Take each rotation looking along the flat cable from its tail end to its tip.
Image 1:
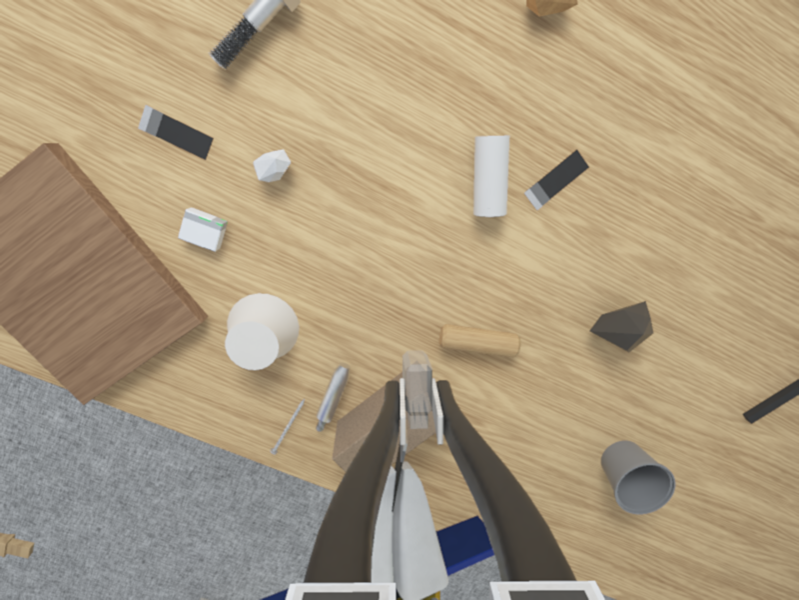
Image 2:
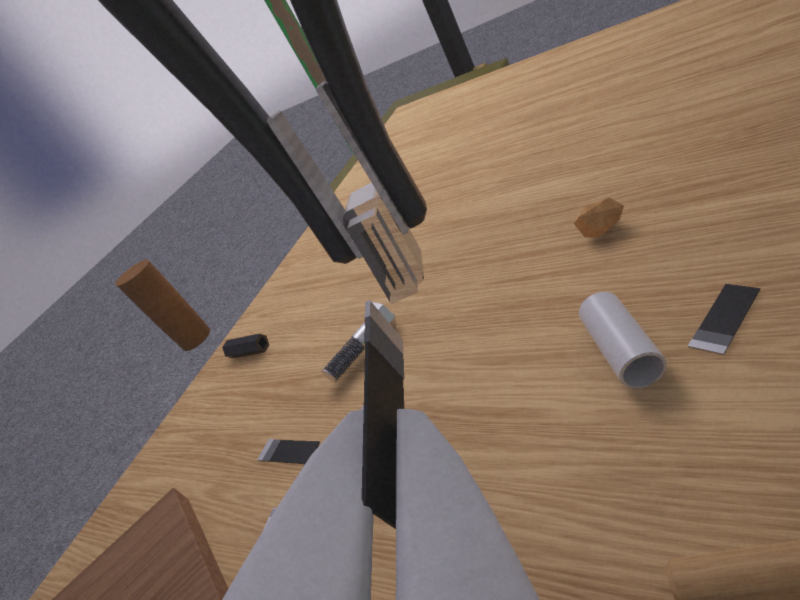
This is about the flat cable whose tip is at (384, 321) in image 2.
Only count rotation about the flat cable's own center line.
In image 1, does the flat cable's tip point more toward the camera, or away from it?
Toward
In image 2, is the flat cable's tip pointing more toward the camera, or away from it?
Away
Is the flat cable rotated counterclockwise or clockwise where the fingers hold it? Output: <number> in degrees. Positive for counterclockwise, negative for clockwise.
27.2
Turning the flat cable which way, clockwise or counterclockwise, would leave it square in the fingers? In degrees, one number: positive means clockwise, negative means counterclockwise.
27.2
